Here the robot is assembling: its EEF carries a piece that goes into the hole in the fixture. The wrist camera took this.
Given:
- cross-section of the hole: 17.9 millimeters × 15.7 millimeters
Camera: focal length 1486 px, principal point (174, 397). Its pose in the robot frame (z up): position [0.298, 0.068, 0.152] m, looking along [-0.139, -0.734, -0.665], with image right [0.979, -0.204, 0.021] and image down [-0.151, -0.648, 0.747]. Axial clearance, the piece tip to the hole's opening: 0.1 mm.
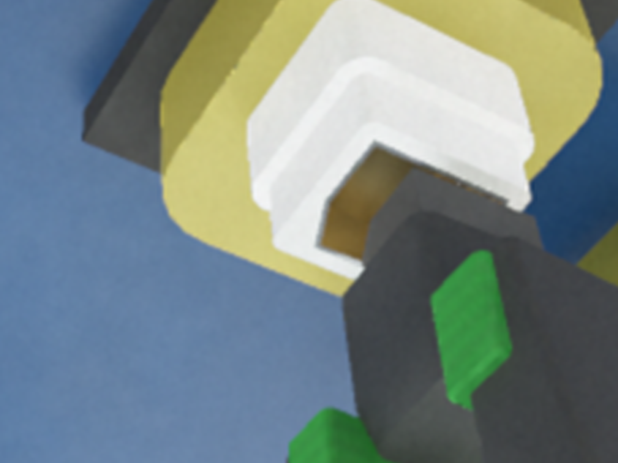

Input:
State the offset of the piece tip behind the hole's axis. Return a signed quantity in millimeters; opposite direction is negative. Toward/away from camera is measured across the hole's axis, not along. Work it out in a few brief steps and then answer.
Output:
Tip at (437, 234), hole at (400, 219)
Gap along the axis ≈ 0.1 mm
Pushed straight in, it lands at (437, 233)
Its miss has a component of 21.1 px away from the viewer
Scale that way ≈ 6.18 px/mm
Offset = 21.1 / 6.18 = 3.4 mm
=> 3.4
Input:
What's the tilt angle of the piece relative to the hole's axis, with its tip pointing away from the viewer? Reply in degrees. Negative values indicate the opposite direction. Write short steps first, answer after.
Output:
If it were straight, the piece would be seen about 43° from end-on
It's seen about 43° from end-on
Its rear end leans 43 - 43 = 0°
=> 0
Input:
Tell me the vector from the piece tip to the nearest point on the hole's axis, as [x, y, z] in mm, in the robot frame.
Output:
[-4.2, 3.2, 0.0]
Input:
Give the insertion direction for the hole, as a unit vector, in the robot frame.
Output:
[0.00, 0.00, -1.00]
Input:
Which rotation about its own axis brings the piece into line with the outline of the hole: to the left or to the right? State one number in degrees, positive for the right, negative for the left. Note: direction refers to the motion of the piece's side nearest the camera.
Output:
2
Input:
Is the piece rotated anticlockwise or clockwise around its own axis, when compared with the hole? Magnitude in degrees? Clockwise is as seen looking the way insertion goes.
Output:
2° anticlockwise
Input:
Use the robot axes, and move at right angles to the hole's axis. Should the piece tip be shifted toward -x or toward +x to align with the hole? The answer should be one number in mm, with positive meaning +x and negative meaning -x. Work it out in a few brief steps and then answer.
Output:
Move to the right ≈ -4.0 mm, along [1.00, 0.06, 0.00]
Move away from the viewer ≈ -3.4 mm, along [0.06, -1.00, 0.00]
x: -4.0 × 1.0 + -3.4 × 0.06 = -4.2 mm
=> -4.2
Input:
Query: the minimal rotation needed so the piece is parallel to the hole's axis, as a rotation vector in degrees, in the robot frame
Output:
[0, 0, 0]
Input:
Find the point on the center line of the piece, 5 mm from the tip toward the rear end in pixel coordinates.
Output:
(443, 263)
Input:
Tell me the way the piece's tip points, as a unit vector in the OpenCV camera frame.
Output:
[-0.02, -0.75, 0.66]
